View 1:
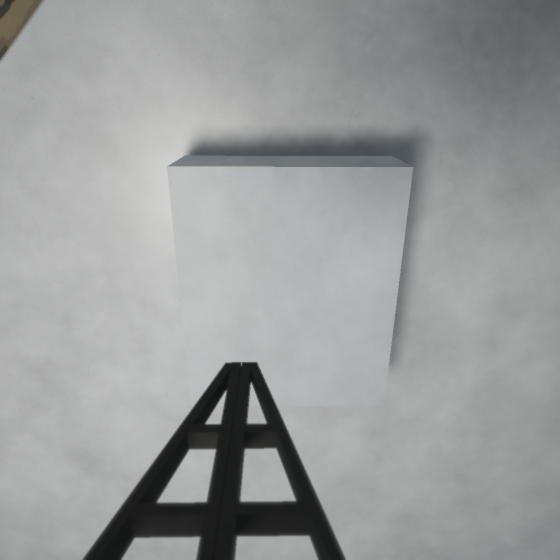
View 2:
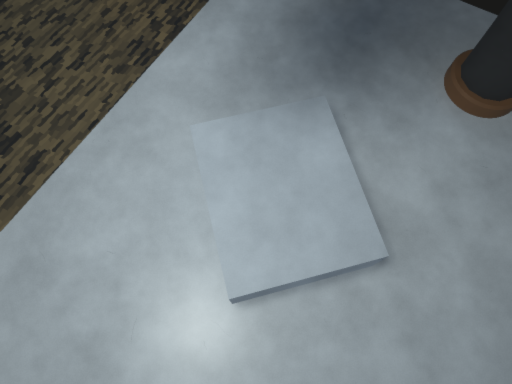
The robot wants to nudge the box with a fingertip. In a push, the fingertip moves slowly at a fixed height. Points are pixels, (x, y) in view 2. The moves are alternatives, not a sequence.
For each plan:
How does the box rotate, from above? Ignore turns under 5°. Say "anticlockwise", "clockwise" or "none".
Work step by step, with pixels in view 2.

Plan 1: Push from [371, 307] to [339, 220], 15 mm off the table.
Center of mass: [280, 195]
Looking along the push, its line passes 52 mm right of the center of mass.
Pushing on the right turns it counterclockwise.
Answer: anticlockwise

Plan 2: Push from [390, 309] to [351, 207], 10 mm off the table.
Center of mass: [280, 195]
Looking along the push, its line passes 70 mm right of the center of mass.
Pushing on the right turns it counterclockwise.
Answer: anticlockwise

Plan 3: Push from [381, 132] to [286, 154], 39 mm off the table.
Center of mass: [280, 195]
Looking along the push, its line passes 36 mm right of the center of mass.
Pushing on the right turns it counterclockwise.
Answer: anticlockwise

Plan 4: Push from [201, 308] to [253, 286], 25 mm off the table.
Center of mass: [280, 195]
Looking along the push, its line passes 72 mm right of the center of mass.
Pushing on the right turns it counterclockwise.
Answer: anticlockwise

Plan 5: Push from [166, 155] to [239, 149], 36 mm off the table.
Center of mass: [280, 195]
Looking along the push, its line passes 51 mm left of the center of mass.
Pushing on the left turns it clockwise.
Answer: clockwise

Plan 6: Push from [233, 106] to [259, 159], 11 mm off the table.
Center of mass: [280, 195]
The line of the push goes through the center of mass.
That leaves almost no lever to turn it.
Answer: none

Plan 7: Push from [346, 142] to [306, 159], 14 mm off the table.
Center of mass: [280, 195]
Looking along the push, its line passes 30 mm right of the center of mass.
Pushing on the right turns it counterclockwise.
Answer: anticlockwise

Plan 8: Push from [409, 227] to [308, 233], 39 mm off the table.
Center of mass: [280, 195]
Looking along the push, its line passes 45 mm left of the center of mass.
Pushing on the left turns it clockwise.
Answer: clockwise
